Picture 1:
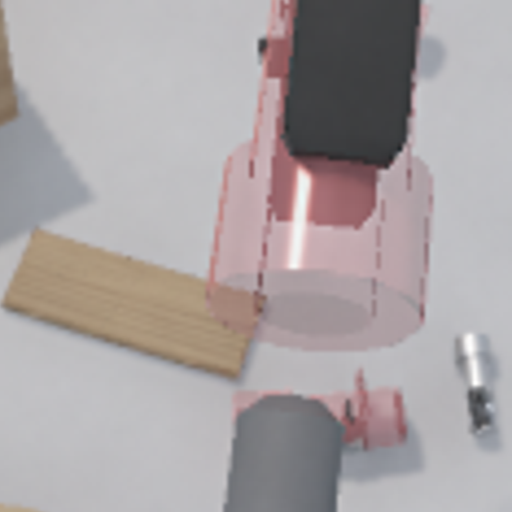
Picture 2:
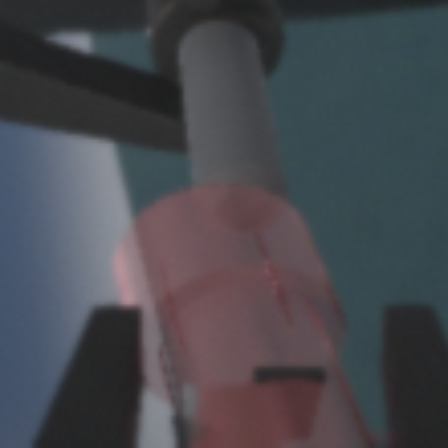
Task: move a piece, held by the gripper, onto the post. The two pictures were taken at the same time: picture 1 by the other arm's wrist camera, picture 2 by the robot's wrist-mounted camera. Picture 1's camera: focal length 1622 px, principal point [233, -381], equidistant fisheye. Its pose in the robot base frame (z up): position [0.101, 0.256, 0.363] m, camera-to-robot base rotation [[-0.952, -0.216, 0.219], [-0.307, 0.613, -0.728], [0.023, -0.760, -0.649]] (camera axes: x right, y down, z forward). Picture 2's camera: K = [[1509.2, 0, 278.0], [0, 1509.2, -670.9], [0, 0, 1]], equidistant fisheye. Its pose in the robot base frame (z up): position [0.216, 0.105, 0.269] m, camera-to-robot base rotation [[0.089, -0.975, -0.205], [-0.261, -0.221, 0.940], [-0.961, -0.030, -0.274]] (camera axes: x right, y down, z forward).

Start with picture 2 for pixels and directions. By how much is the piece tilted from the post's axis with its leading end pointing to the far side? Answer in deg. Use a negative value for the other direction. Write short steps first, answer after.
If it were straight, the piece would be seen about 37° from end-on
It's seen about 38° from end-on
Its back end leans 38 - 37 = 1° to the far side, so its leading end points to the near side
Answer: -1
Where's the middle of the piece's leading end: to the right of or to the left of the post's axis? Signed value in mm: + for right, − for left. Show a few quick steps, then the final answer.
Leading end at [212, 259], post at [243, 210]
Gap along the axis ≈ 6.8 mm
Pushed straight on, it lands at [207, 218]
Its miss has a component of 37.1 px left
Scale that way ≈ 10.61 px/mm
Offset = 37.1 / 10.61 = 3.5 mm
Answer: -3.5
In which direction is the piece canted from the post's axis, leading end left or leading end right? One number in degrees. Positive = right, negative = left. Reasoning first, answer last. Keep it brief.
Leading end at [212, 259]
20 mm back along its center line: [259, 396]
If it were straight, that would be at [230, 398]
The difference has a component of 28.7 px right
At about 12.62 px/mm, that's 28.7 / 12.62 = 2.3 mm
Its back end leans asin(2.3 / 20) = 7° that way, so its leading end points left
Answer: -7
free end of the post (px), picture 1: [293, 401]
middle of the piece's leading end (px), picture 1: [313, 315]
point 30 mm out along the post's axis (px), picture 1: [329, 79]
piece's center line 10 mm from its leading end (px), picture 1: [325, 208]
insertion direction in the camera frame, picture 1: [-0.12, 0.76, -0.64]
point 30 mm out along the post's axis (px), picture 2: [278, 414]
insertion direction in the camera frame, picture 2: [-0.11, -0.03, 0.99]
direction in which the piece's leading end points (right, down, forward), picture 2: [-0.22, -0.03, 0.97]
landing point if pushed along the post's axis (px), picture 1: [305, 393]
